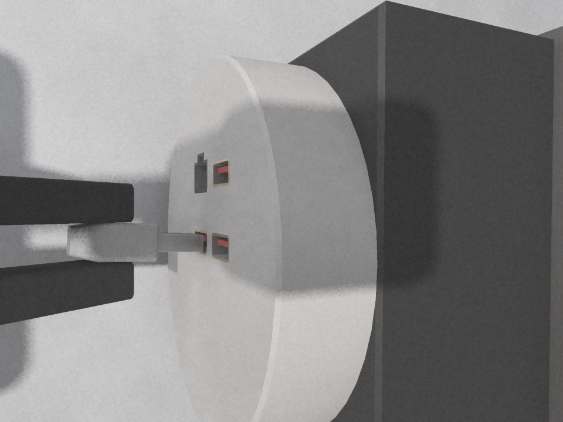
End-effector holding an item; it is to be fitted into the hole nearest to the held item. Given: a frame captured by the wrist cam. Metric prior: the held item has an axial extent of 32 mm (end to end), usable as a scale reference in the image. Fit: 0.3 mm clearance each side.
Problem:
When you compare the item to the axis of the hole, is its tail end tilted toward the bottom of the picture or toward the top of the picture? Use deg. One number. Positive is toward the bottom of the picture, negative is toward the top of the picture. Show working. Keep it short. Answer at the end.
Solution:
Leading end at [196, 242]
30 mm back along its center line: [76, 240]
If it were straight, that would be at [76, 245]
The difference has a component of 4.9 px toward the top of the picture
At about 4.11 px/mm, that's 4.9 / 4.11 = 1.2 mm
Its tail end leans asin(1.2 / 30) = 2° that way, so its leading end points toward the bottom of the picture
=> -2
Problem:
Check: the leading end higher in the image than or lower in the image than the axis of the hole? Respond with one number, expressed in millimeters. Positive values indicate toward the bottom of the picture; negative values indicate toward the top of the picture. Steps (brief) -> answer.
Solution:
Leading end at [196, 242], hole at [200, 241]
Gap along the axis ≈ 1.7 mm
Pushed straight in, it lands at [202, 242]
Its miss has a component of 0.8 px toward the bottom of the picture
Scale that way ≈ 3.62 px/mm
Offset = 0.8 / 3.62 = 0.2 mm
=> 0.2
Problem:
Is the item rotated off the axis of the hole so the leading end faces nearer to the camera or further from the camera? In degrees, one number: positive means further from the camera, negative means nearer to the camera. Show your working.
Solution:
If it were straight, the item would be seen about 76° from end-on
It's seen about 72° from end-on
Its tail end leans 76 - 72 = 4° nearer to the camera, so its leading end points further from the camera
=> 4
